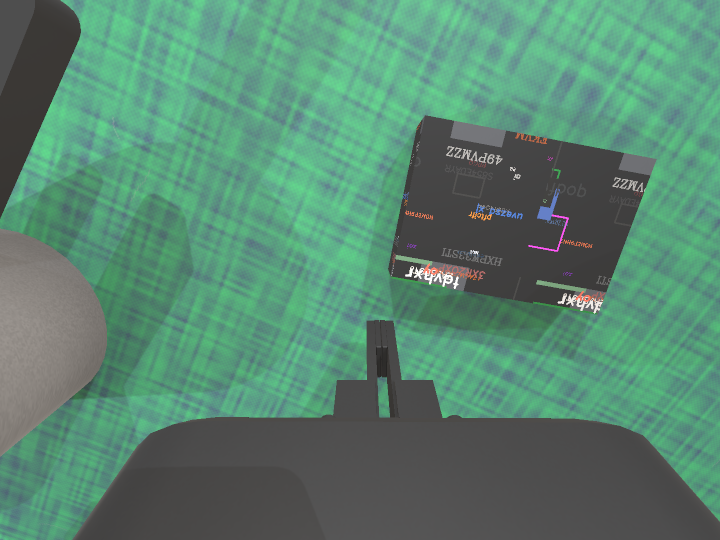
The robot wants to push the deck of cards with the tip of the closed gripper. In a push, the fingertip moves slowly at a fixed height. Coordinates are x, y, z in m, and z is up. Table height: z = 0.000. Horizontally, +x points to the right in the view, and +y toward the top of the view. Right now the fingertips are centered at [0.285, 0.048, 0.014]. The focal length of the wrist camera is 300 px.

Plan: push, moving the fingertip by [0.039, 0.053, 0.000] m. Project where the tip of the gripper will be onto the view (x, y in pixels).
[466, 226]

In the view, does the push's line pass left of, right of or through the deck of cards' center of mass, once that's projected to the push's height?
Left of it

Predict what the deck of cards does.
It slides, and turns clockwise by about 25° (seen from above).
